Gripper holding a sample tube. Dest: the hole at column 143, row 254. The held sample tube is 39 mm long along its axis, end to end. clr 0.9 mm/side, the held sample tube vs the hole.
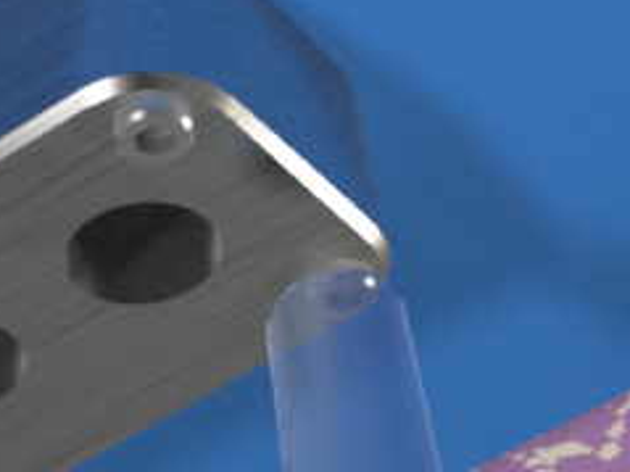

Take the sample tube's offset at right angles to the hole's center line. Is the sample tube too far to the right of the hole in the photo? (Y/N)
Y

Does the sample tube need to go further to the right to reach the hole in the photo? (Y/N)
N

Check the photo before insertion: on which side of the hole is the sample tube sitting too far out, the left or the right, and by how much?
The right, 14.2 mm

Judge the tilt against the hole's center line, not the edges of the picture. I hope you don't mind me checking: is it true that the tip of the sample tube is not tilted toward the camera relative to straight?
Yes

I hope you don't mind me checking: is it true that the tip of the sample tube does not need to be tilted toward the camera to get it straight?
No

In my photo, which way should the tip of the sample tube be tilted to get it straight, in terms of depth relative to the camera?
Toward the camera
